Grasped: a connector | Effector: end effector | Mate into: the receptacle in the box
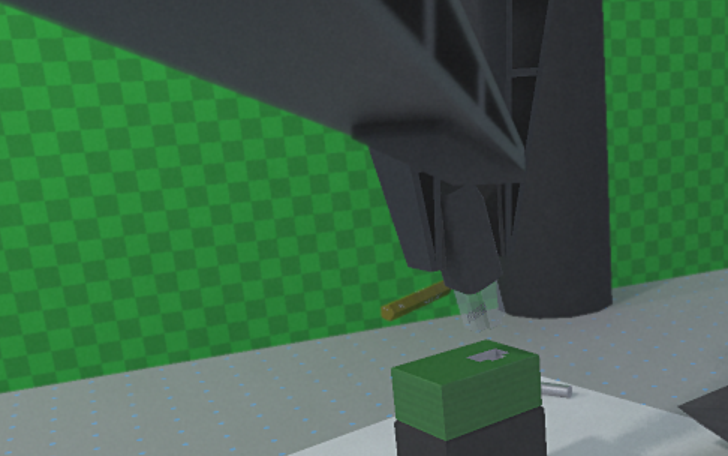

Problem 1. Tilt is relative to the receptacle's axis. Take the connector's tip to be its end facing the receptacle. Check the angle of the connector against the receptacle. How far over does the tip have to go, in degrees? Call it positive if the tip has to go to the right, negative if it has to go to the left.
-10°
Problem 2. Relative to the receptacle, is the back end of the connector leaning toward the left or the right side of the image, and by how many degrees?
Toward the left side, 10 degrees
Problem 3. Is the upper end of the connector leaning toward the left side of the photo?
Yes
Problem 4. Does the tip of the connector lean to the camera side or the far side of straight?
It leans to the far side, by 16°.
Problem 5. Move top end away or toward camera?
away
